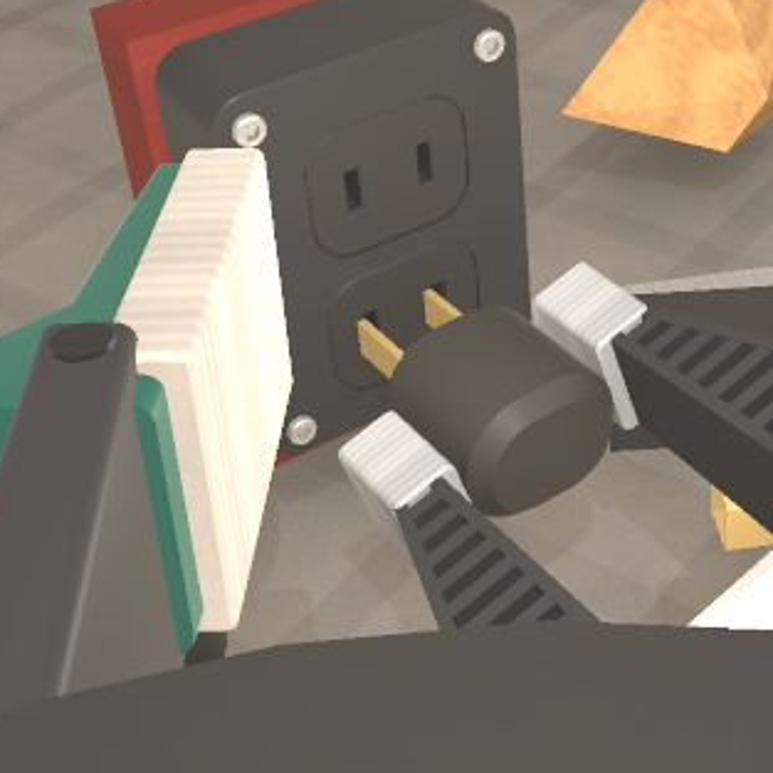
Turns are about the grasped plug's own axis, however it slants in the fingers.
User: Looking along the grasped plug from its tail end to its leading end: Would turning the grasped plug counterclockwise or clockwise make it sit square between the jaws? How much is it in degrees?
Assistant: 16 degrees counterclockwise
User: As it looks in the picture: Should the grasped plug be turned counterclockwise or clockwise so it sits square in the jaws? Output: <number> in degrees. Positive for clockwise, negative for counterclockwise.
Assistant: -16
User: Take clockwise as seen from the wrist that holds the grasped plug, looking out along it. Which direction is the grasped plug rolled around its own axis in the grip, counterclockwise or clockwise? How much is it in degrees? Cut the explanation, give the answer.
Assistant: 16 degrees clockwise
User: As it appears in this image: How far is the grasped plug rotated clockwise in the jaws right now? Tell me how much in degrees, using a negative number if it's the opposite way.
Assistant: 16
